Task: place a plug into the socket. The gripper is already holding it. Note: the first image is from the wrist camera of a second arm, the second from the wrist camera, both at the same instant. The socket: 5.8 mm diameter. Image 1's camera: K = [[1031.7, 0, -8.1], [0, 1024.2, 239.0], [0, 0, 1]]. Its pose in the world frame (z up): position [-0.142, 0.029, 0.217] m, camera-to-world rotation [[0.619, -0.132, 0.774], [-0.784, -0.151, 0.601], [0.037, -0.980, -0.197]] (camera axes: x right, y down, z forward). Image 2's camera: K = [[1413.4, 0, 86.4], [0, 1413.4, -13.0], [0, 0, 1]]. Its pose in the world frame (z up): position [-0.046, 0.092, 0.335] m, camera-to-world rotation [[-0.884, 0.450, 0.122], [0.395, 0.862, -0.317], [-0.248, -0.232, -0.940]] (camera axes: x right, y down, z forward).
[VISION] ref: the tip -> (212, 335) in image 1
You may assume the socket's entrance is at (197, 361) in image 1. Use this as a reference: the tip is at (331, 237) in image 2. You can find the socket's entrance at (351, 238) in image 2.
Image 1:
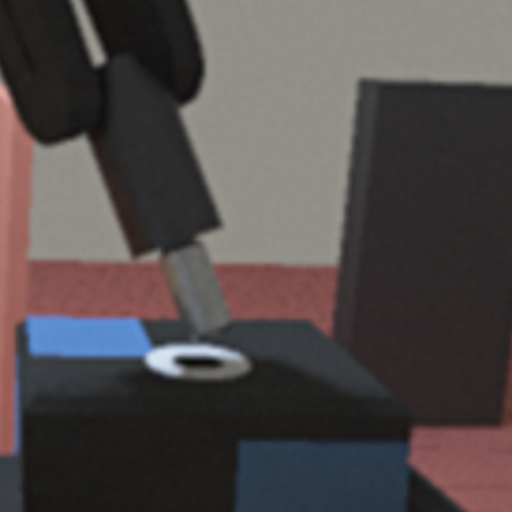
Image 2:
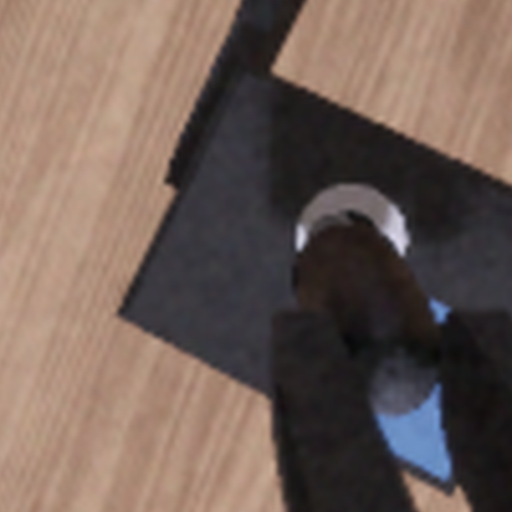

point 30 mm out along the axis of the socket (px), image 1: (211, 92)
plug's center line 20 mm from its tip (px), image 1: (149, 169)
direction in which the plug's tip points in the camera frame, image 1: [0.34, 0.94, -0.07]
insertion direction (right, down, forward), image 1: [-0.01, 0.98, 0.20]
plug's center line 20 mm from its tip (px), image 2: (365, 313)
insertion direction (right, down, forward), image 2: [0.22, 0.22, 0.95]
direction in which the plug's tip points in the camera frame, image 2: [0.02, -0.17, 0.99]
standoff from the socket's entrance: 3 mm
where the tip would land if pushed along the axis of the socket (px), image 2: (332, 238)
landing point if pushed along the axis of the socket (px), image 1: (211, 359)
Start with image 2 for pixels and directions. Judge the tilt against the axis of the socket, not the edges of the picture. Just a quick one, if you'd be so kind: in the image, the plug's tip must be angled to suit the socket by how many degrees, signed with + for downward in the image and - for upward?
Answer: +22.8°
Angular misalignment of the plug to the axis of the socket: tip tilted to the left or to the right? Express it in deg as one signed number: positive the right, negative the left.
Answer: -10.9
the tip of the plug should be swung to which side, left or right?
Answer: right
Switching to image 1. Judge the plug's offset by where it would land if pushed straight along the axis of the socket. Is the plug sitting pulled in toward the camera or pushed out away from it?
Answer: Pushed out away from the camera, 1 mm.
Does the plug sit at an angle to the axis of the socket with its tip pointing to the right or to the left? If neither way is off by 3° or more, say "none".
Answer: right
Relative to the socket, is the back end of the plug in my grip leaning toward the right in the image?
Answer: No
